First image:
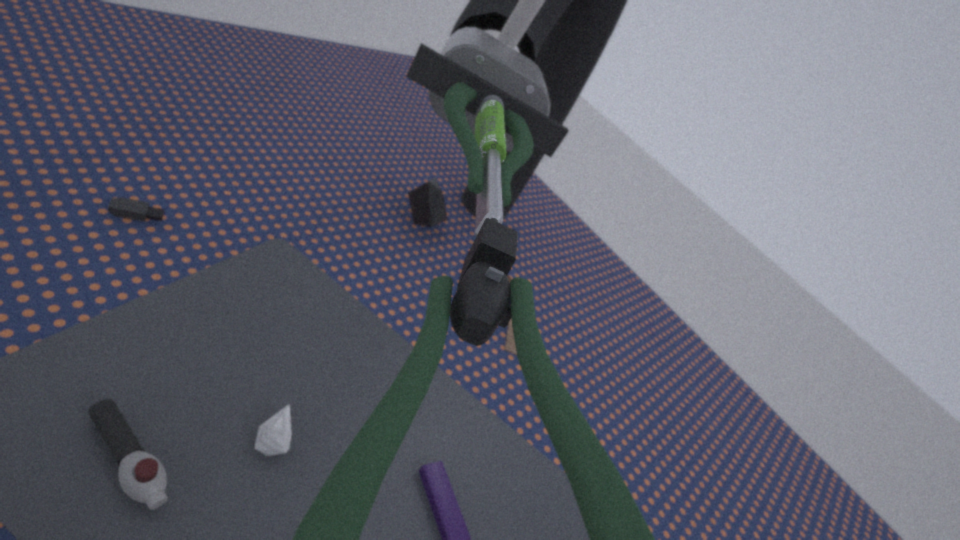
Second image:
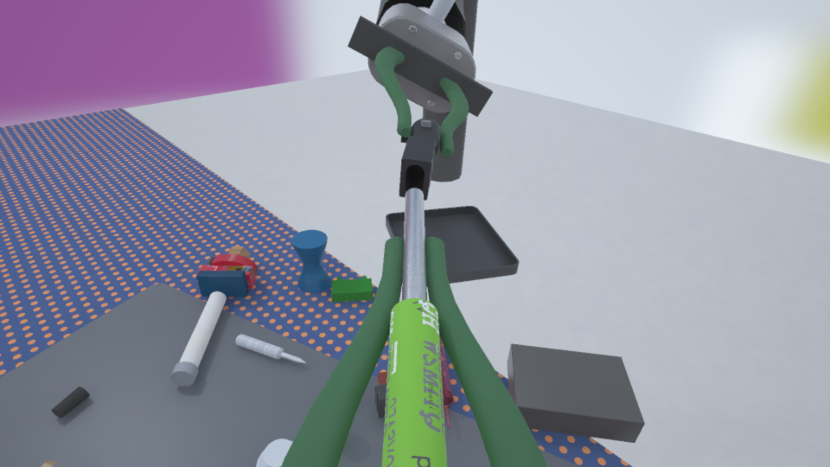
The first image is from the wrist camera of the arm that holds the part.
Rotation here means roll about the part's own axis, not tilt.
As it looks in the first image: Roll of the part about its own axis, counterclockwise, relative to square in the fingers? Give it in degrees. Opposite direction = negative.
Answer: -23

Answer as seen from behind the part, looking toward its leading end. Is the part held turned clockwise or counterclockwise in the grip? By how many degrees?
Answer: Clockwise, 23°

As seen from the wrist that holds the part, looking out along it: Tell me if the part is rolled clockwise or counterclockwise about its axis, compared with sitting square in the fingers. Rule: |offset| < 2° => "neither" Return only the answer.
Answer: Clockwise

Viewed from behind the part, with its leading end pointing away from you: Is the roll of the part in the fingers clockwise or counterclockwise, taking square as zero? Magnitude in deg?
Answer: Clockwise, 23°

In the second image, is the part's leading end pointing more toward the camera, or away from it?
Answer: Toward
